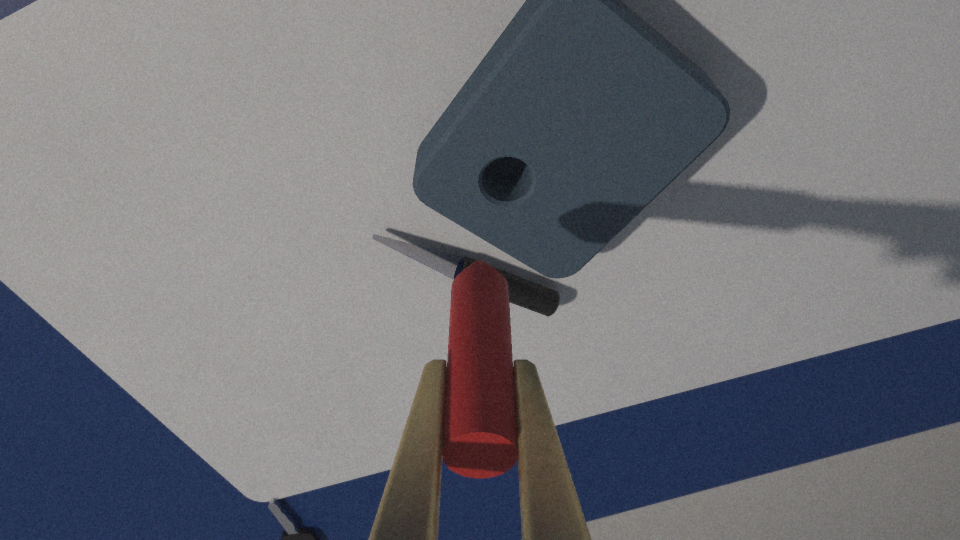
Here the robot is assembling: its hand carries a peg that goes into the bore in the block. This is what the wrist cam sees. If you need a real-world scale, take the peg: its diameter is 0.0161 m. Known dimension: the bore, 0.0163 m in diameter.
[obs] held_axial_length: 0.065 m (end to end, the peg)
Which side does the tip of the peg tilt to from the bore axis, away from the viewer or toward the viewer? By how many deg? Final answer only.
0°

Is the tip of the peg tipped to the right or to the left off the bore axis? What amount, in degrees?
0°

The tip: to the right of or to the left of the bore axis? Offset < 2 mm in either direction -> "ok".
Left

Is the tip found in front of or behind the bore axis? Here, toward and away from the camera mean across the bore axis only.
Behind
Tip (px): (480, 268)
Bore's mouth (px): (507, 181)
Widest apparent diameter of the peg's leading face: 20 px
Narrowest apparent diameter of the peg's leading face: 16 px
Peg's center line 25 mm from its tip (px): (480, 326)
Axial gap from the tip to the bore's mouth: 30.5 mm
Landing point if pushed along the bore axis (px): (479, 211)
